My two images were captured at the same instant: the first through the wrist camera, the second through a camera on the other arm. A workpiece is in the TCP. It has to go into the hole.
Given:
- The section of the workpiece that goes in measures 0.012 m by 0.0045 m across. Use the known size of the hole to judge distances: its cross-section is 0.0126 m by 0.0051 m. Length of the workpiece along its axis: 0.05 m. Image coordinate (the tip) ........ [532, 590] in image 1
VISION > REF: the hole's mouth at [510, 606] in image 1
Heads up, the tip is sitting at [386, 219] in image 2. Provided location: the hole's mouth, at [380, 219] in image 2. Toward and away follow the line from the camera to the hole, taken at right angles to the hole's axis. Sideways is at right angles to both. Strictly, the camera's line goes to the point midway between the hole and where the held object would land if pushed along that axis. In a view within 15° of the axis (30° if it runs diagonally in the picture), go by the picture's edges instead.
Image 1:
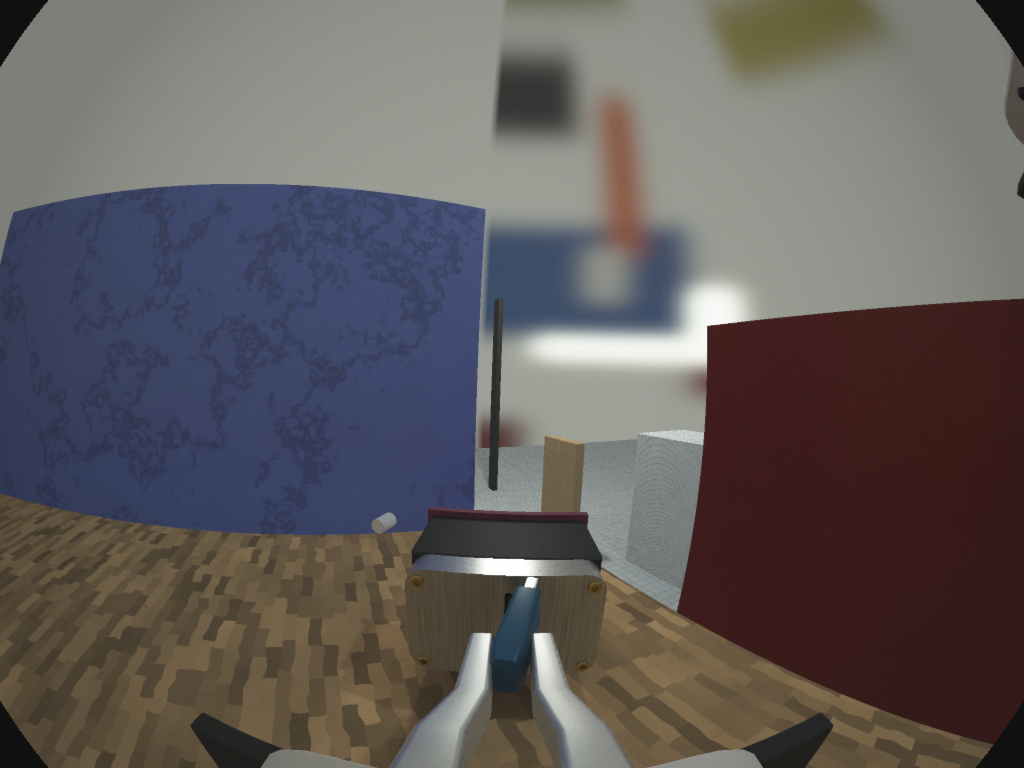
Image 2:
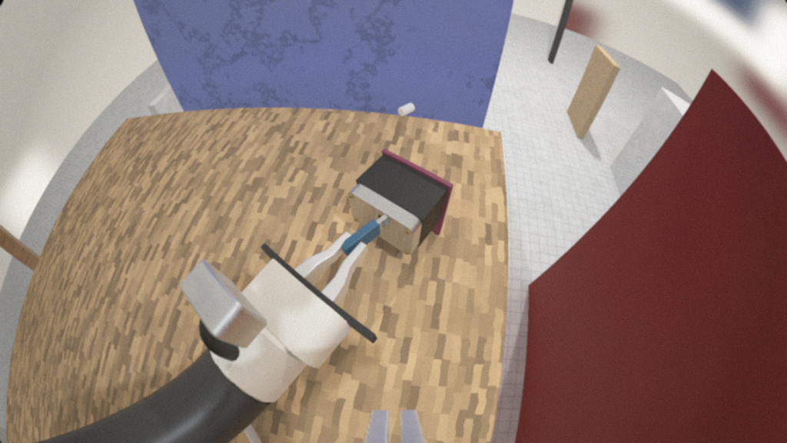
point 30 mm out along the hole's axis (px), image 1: [510, 654]
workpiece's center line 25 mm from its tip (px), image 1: [521, 627]
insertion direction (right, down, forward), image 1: [0.00, 0.00, 1.00]
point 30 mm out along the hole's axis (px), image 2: [361, 241]
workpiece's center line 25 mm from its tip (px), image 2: [366, 234]
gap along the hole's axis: 0.6 mm
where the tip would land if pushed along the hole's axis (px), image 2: [387, 218]
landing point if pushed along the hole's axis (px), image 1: [532, 589]
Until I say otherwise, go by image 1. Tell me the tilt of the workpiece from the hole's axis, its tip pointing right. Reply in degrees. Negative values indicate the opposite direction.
11
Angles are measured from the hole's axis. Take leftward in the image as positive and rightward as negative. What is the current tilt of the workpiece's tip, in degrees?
-11°
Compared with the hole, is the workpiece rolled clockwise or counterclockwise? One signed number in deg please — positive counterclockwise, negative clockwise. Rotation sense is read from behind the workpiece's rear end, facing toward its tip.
2
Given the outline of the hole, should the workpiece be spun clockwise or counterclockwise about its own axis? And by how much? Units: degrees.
2 deg clockwise
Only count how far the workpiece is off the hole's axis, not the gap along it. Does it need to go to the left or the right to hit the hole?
left
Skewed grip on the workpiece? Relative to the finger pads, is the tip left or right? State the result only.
right
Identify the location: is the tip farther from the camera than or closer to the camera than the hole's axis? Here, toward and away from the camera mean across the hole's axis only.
closer
